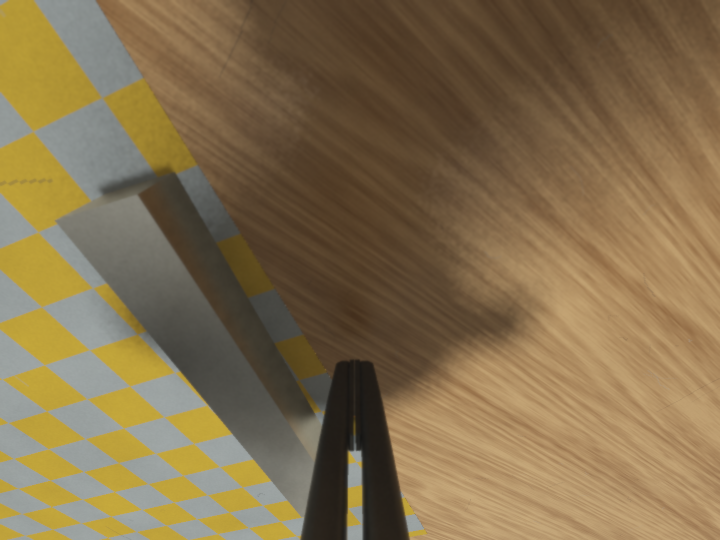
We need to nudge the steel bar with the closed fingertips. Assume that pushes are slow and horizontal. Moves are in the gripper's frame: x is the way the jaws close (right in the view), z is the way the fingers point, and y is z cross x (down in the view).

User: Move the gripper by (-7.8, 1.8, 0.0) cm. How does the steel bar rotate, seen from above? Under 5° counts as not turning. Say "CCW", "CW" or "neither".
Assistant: CCW
